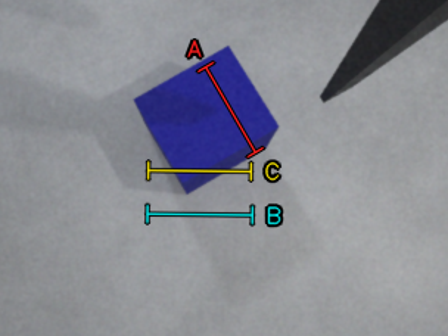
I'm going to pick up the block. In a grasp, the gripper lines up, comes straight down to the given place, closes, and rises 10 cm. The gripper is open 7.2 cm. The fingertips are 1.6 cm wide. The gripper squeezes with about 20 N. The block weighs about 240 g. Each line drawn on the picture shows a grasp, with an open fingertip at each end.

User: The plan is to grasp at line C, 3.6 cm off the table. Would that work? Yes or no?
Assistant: No
